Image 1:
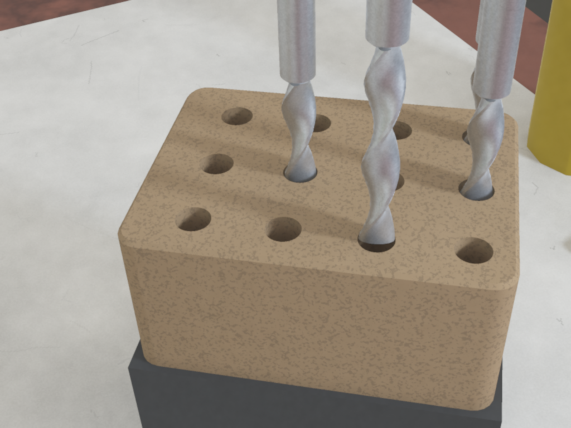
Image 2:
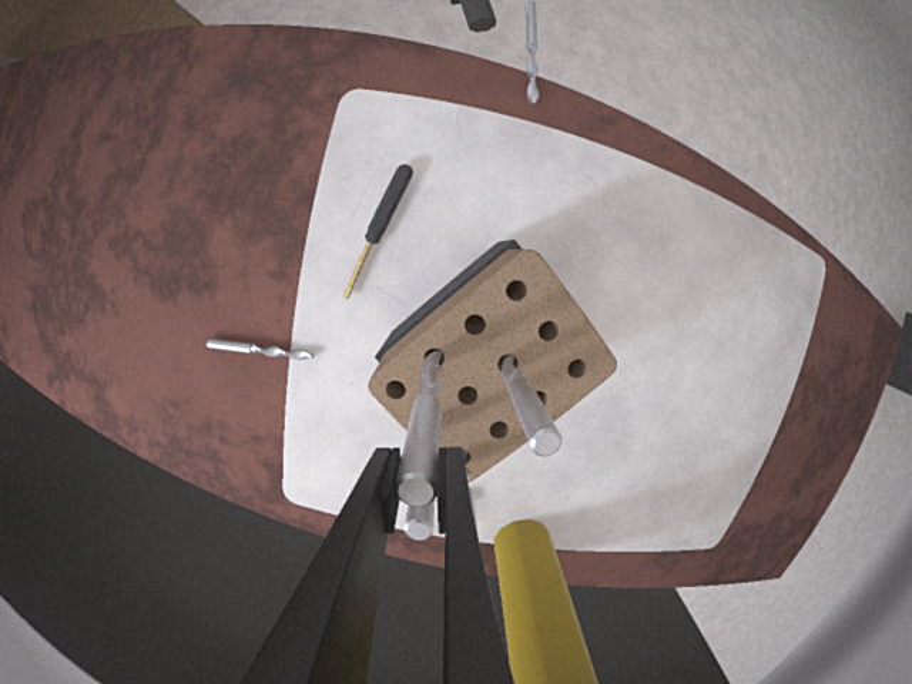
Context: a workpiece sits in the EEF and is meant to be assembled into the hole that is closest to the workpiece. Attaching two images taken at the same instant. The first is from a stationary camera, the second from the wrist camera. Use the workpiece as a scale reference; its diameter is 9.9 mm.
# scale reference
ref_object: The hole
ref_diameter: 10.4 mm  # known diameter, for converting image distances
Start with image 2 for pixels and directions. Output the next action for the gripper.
It's lined up and straight, so guide it straight in.
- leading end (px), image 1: (376, 238)
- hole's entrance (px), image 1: (376, 239)
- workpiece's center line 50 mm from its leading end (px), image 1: (384, 81)
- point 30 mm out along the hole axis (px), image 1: (381, 150)
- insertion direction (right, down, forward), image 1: [0.03, 0.76, 0.65]
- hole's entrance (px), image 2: (434, 358)
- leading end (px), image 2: (434, 358)
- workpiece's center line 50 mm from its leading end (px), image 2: (429, 395)
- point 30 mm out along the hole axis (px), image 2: (431, 378)
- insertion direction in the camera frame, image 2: [-0.02, -0.24, 0.97]
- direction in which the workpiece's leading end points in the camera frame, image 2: [-0.01, -0.23, 0.97]
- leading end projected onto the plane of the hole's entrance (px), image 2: (434, 358)
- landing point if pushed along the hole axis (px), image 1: (376, 239)

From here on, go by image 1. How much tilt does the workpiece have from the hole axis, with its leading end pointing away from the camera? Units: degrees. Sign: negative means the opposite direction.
0

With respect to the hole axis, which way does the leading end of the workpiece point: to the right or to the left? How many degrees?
0°
